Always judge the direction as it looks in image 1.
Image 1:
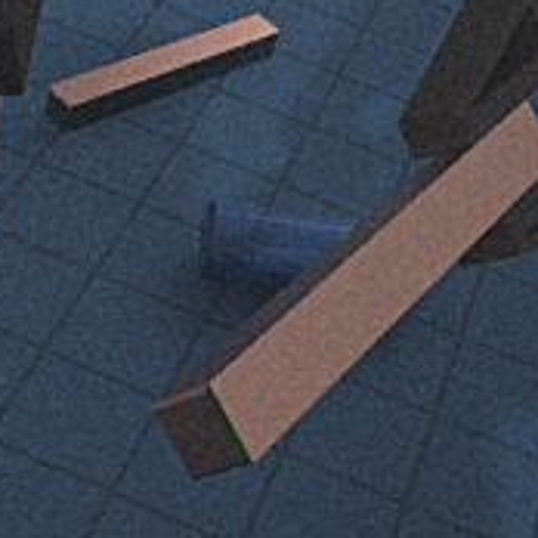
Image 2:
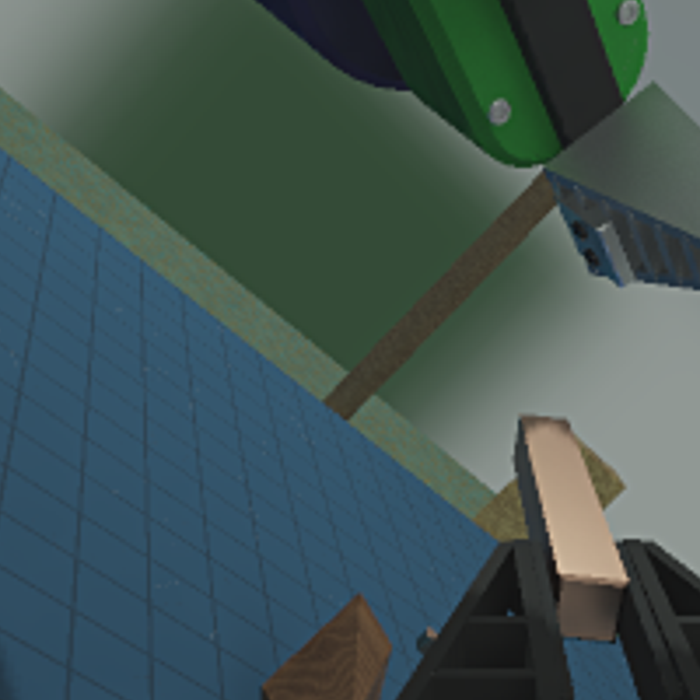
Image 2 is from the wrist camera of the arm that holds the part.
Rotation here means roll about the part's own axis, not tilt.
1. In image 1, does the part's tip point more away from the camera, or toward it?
Toward
